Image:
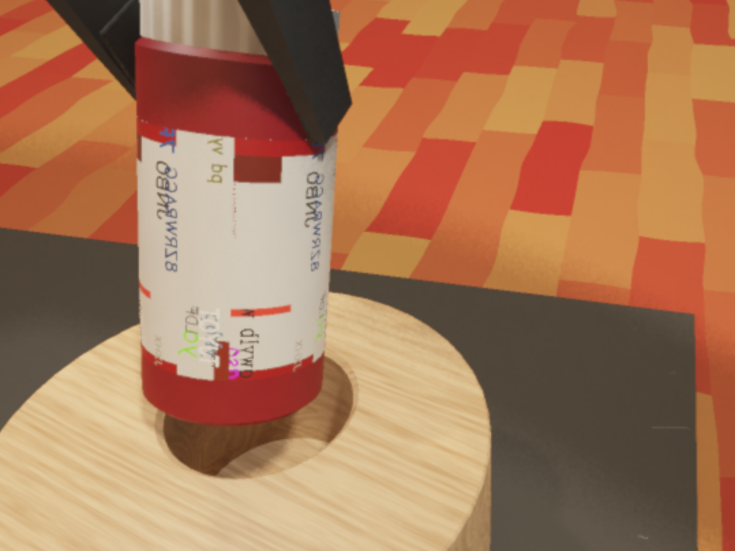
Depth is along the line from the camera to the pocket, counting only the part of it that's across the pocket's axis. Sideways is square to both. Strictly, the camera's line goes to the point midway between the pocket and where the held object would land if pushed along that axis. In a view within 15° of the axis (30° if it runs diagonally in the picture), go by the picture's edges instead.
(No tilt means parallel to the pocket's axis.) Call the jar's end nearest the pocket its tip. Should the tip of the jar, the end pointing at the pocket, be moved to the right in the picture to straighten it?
Yes
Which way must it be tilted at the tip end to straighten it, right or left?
right
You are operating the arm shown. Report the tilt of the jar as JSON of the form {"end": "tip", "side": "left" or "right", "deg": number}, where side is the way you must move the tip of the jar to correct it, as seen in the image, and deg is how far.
{"end": "tip", "side": "right", "deg": 13}
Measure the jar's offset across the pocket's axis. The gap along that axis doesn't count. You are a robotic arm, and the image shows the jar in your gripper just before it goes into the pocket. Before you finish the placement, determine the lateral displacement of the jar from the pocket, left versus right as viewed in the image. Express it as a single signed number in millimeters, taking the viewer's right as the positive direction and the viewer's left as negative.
-5.8 mm
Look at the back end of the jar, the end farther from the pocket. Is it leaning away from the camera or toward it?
Away
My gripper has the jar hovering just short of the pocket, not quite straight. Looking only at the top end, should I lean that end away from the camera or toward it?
Toward the camera.
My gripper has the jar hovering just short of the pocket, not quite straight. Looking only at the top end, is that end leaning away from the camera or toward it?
Away from the camera.
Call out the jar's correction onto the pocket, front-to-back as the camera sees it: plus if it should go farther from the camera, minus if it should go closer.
+5.5 mm
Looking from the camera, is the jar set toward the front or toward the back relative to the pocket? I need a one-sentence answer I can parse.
It is set toward the front.
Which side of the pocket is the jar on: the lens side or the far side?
the lens side
